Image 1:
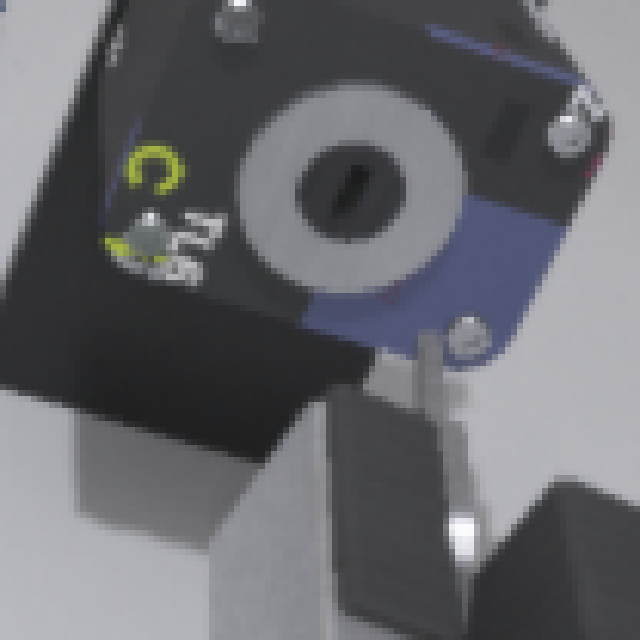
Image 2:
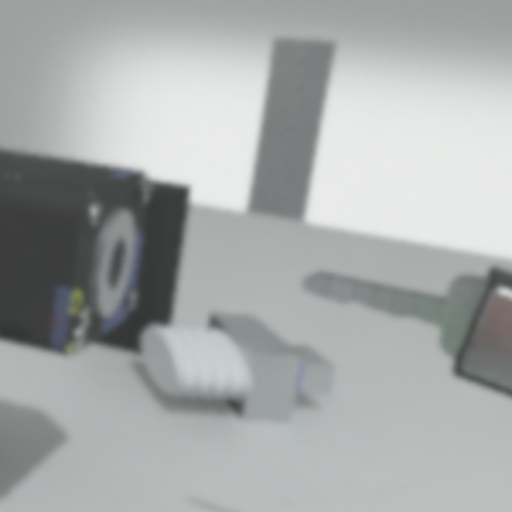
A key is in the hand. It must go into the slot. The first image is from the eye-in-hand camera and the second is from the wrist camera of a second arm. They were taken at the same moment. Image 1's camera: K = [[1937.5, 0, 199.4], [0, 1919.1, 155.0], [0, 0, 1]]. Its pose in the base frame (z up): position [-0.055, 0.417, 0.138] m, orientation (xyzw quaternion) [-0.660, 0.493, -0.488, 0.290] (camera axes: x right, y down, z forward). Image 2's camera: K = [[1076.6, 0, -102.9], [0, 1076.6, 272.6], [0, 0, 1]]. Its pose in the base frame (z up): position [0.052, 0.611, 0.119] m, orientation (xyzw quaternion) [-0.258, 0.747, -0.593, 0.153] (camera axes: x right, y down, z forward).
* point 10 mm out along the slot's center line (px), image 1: (363, 231)
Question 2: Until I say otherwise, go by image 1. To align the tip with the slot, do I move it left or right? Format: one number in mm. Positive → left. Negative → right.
2.3
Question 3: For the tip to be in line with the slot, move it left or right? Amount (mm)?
2.3 mm left
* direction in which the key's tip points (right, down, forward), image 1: [0.08, -0.35, 0.93]
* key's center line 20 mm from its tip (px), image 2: (402, 304)
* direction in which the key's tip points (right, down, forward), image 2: [-0.79, -0.21, 0.57]
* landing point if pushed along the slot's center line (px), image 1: (364, 166)
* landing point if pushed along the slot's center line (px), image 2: (119, 249)
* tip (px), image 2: (303, 282)
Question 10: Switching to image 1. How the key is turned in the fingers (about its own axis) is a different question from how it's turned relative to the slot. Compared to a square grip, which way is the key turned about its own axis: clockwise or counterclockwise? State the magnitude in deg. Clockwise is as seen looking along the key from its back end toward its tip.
Hard to tell from this view: somewhere between 20 deg counterclockwise and 48 deg counterclockwise. I'd look again from closer, or from another side.
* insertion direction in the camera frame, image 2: [-0.87, -0.19, 0.45]
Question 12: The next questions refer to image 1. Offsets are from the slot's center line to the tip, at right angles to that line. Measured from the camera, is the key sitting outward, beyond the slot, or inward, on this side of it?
Inward
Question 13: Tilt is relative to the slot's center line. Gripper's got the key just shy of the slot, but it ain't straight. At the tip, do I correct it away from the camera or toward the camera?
Toward
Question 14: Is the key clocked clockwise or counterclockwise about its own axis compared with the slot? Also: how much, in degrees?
Hard to tell from this view: somewhere between 1 deg clockwise and 27 deg counterclockwise. A closer look or another angle would help.
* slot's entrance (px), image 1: (351, 192)
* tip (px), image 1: (426, 348)
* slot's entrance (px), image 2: (116, 263)
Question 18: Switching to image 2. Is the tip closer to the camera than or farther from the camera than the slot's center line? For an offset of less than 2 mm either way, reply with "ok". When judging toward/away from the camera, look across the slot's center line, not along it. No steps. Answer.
ok
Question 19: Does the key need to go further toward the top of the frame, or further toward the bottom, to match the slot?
Further toward the bottom
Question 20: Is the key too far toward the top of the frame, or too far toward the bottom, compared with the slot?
Too far toward the top
